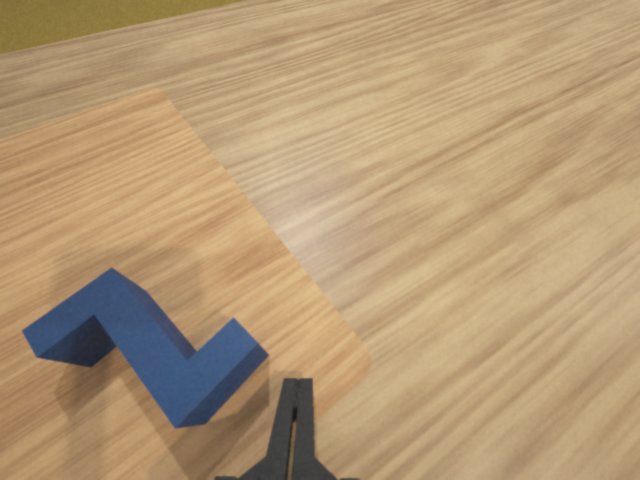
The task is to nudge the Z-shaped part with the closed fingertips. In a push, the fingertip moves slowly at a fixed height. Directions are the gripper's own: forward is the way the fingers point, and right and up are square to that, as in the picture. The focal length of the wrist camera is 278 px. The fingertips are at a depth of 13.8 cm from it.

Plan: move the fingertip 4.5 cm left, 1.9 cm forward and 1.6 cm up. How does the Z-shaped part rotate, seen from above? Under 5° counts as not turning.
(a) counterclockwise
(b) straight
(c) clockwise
a
